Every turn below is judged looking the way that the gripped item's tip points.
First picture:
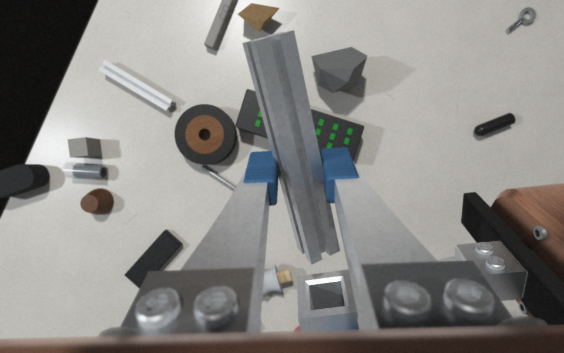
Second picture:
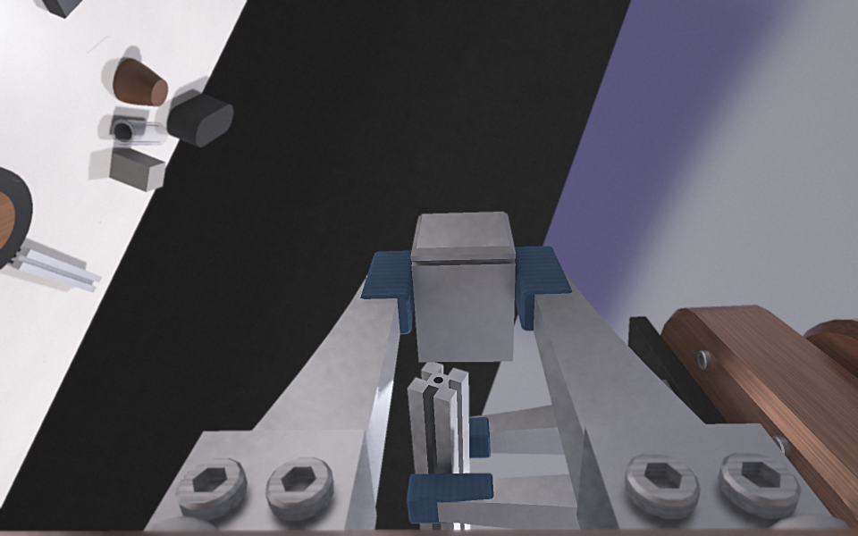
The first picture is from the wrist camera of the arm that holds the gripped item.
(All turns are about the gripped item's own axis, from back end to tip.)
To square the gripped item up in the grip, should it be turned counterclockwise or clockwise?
Clockwise
